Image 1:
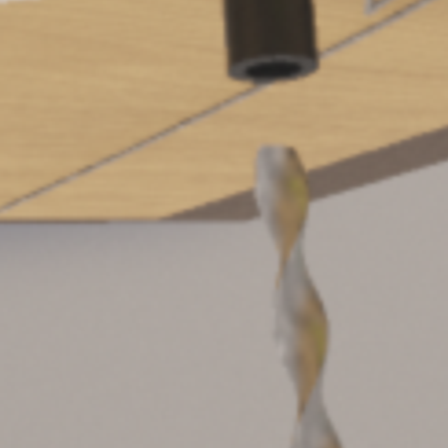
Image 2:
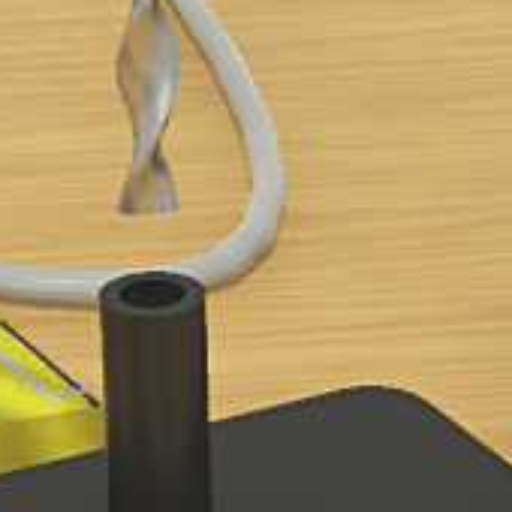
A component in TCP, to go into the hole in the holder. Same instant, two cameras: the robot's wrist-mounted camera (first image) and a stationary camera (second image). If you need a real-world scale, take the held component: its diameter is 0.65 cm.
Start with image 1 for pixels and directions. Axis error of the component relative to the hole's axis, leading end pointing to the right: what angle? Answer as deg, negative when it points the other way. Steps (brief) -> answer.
Leading end at (277, 148)
30 mm back along its center line: (310, 404)
If it were straight, that would be at (296, 405)
The difference has a component of 14.6 px to the right
At about 8.83 px/mm, that's 14.6 / 8.83 = 1.7 mm
Its back end leans asin(1.7 / 30) = 3° that way, so its leading end points to the left
=> -3

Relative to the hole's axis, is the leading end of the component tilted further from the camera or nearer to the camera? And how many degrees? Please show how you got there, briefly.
If it were straight, the component would be seen about 76° from end-on
It's seen about 76° from end-on
Its back end leans 76 - 76 = 0°
=> 0°

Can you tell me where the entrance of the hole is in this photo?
(273, 70)

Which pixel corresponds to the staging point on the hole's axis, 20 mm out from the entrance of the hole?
(285, 232)

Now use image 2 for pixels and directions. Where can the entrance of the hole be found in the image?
(152, 293)

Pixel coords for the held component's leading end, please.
(147, 210)

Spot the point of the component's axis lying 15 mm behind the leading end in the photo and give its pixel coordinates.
(147, 74)

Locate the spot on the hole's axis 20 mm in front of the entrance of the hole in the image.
(145, 120)

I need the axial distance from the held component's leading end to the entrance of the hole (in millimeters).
9.8 mm

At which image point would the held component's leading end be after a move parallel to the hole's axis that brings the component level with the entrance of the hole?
(151, 294)

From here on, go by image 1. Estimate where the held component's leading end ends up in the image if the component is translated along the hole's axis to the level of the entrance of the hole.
(271, 70)
